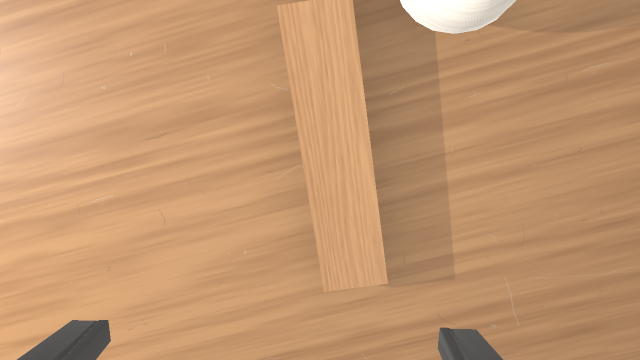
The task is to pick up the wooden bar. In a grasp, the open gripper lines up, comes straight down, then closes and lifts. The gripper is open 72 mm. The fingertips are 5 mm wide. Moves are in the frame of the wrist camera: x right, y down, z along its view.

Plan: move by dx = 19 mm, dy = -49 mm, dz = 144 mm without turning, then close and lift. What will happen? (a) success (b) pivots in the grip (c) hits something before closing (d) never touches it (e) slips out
a

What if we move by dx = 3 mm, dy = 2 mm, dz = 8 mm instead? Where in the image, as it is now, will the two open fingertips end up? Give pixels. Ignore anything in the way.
(141, 324) and (441, 330)
